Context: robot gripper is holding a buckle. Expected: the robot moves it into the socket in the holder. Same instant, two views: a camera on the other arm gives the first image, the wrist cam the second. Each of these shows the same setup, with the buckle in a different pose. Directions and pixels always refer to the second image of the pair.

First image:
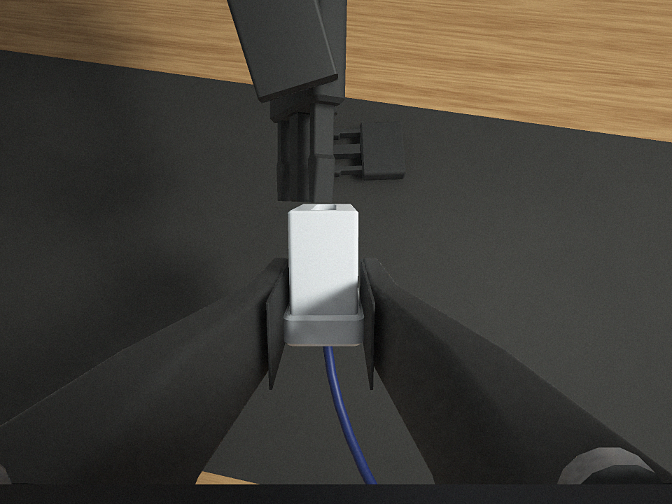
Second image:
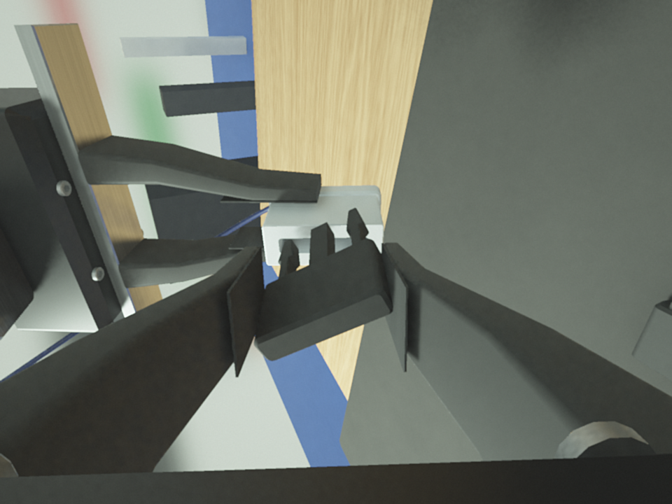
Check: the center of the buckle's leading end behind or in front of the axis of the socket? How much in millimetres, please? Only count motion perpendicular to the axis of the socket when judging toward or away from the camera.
In front, 5.9 mm
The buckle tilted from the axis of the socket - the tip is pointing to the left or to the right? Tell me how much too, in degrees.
Left, 2 degrees
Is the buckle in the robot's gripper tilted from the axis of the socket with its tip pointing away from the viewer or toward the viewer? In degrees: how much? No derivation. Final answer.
Toward, 1 degree
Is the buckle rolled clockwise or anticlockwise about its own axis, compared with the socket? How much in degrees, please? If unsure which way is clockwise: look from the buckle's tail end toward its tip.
Anticlockwise, 27 degrees
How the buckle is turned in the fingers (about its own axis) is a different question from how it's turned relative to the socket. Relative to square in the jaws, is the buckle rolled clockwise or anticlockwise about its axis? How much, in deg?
Anticlockwise, 27 degrees
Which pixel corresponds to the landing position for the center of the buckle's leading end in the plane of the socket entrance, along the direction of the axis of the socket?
[322, 229]

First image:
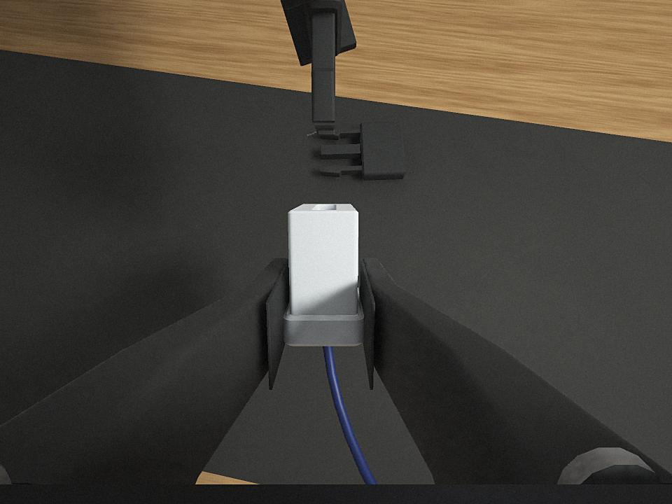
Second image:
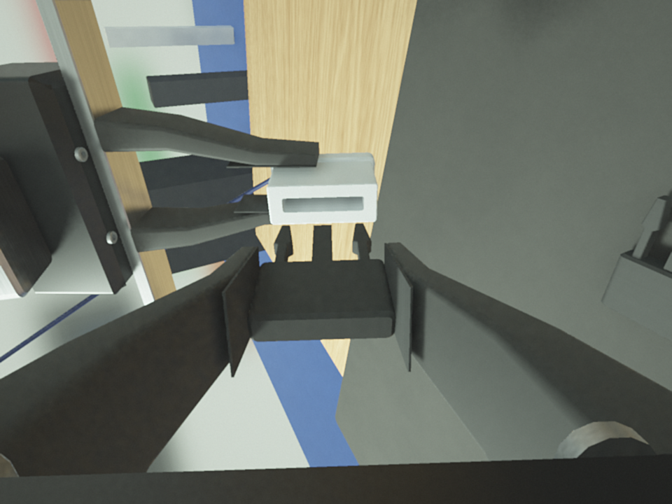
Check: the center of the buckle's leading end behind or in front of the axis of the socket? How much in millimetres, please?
0.0 mm
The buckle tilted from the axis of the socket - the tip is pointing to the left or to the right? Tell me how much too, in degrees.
0 degrees
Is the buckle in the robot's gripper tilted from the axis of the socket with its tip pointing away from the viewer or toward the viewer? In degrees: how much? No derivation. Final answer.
0 degrees
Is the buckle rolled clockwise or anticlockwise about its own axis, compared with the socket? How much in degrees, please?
0 degrees
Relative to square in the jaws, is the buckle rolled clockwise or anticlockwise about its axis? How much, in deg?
0 degrees
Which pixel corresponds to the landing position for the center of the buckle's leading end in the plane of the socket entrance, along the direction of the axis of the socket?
[323, 204]

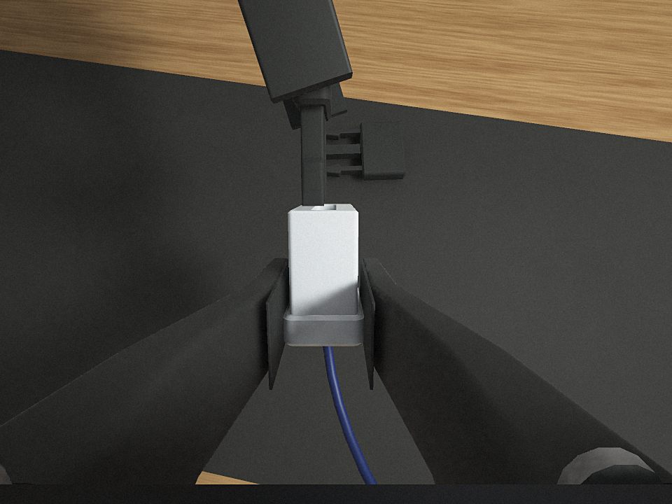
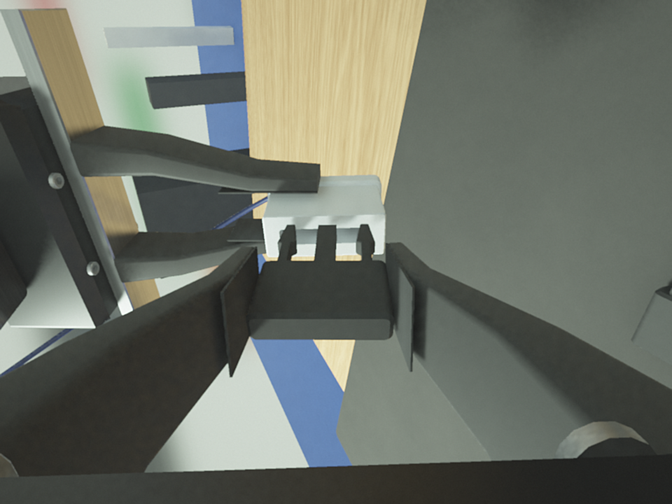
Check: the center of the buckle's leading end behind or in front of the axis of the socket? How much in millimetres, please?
In front, 2.6 mm
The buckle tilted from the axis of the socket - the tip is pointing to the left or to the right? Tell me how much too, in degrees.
Right, 3 degrees
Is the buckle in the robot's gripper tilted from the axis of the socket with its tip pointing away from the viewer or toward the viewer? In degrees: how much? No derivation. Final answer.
0 degrees
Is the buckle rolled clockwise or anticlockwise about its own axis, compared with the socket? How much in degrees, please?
0 degrees
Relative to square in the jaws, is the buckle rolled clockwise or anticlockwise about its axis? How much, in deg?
0 degrees
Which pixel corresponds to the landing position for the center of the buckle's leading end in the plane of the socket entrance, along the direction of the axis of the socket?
[327, 229]
